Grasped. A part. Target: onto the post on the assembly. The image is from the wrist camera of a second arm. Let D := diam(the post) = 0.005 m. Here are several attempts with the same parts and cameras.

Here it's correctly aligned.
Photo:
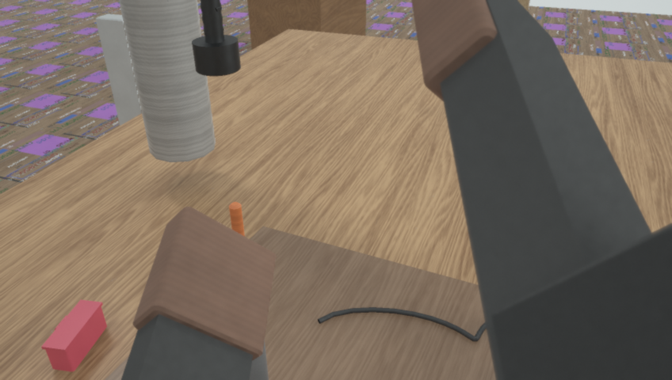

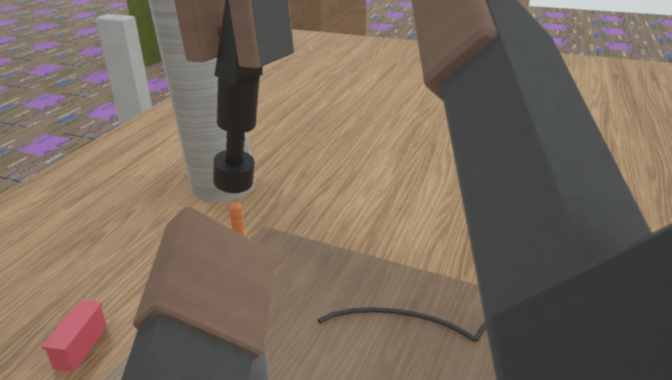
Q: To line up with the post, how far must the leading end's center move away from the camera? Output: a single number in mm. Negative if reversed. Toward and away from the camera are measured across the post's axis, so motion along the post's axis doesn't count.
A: -1.4

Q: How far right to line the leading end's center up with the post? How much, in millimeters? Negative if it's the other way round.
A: -0.4
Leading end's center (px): [233, 181]

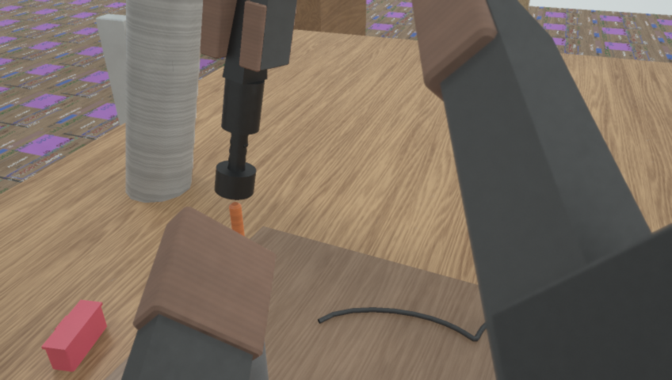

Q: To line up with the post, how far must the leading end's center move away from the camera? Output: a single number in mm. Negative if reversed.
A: -1.1

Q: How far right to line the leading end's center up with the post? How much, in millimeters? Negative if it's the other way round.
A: -0.3
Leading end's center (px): [234, 191]

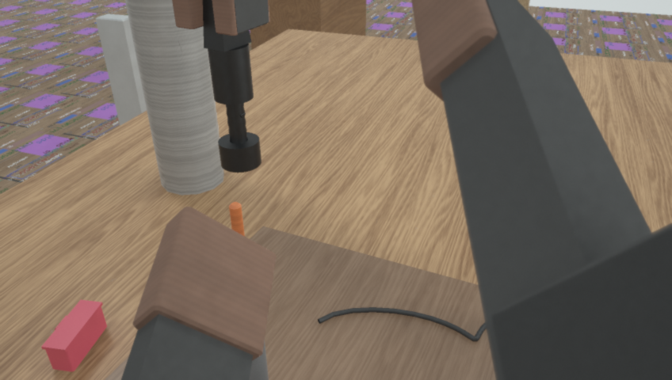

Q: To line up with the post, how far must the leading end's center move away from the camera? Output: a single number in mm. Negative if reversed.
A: -1.1

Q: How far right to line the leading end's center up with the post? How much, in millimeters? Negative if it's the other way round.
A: -4.5
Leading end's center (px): [241, 163]

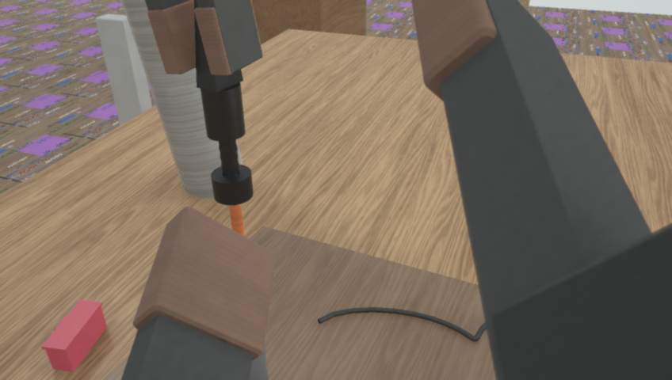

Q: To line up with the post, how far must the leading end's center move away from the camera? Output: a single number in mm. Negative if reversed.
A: 0.0

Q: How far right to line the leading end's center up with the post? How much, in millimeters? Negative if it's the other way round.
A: 0.0
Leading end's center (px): [233, 195]
